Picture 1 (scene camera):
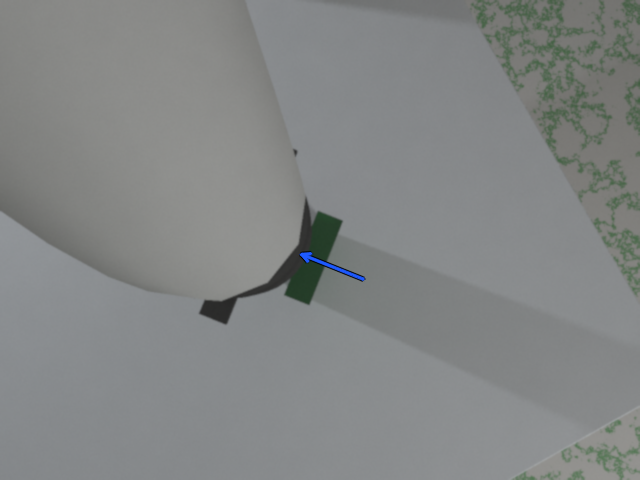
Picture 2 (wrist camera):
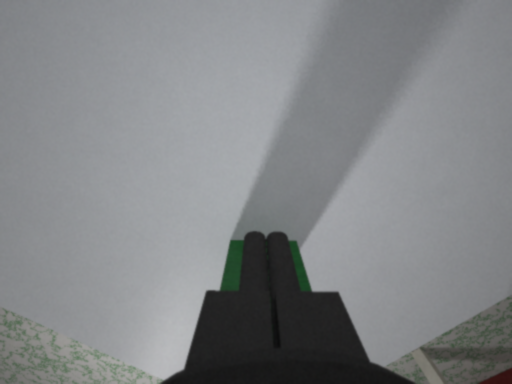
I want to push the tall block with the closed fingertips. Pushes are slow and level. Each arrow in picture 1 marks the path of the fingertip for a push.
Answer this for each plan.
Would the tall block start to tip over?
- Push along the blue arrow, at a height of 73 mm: Yes
